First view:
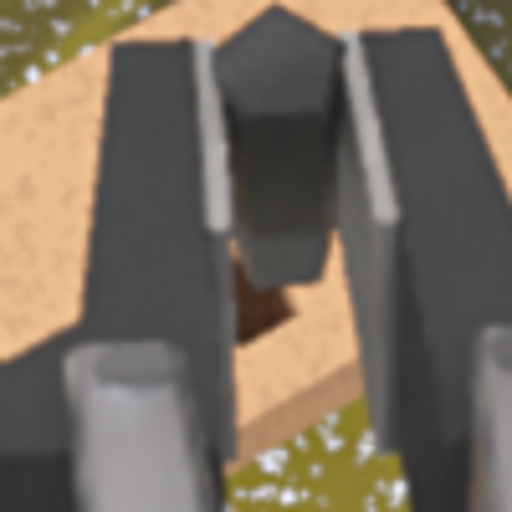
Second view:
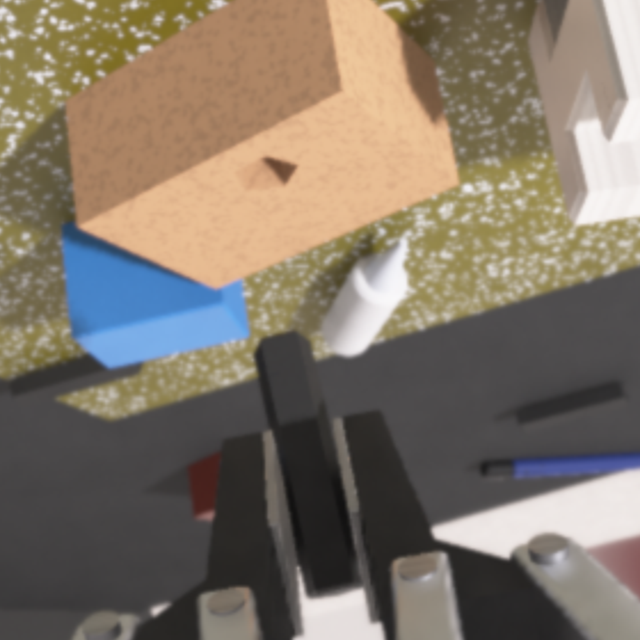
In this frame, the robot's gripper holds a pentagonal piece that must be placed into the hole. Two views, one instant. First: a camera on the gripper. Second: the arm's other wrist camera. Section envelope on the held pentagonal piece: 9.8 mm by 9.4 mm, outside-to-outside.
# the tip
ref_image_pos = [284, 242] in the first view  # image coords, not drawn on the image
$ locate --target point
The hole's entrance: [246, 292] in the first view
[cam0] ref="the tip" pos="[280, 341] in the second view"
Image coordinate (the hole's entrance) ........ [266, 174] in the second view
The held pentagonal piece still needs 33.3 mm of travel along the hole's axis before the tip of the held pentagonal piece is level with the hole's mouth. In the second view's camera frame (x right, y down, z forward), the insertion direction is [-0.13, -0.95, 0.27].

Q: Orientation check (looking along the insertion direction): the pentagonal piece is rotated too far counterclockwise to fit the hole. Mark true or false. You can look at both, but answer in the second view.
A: False
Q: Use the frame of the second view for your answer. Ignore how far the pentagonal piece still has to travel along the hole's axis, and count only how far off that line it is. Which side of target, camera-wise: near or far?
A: Near.
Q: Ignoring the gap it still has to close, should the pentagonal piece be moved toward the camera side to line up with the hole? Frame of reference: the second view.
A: No
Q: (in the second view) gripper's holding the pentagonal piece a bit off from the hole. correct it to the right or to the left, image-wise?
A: to the right
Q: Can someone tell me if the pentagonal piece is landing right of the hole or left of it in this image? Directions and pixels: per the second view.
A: It's landing left of it.
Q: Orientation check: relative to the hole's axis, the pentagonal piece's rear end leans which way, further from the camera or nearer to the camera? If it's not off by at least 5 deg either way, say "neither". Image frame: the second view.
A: neither
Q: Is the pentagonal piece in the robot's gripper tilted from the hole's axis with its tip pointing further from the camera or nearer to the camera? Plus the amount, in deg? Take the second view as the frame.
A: nearer, 1 deg
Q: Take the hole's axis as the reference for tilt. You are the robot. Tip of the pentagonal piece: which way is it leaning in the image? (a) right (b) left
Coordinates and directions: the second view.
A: b
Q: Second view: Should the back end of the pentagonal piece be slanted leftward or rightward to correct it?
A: It should be slanted leftward.
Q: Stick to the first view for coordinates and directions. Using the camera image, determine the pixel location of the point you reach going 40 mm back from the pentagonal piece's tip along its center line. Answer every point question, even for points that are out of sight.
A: [279, 77]
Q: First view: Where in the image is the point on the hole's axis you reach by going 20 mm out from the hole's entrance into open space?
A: [256, 237]
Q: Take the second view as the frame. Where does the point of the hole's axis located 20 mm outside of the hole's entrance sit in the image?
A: [281, 277]
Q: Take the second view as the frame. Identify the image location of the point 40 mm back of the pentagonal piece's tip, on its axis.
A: [332, 577]
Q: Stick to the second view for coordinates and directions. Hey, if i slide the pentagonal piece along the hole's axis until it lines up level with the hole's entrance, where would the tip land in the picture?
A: [254, 163]
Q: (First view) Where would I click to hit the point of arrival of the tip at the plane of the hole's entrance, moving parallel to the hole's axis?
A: [263, 334]
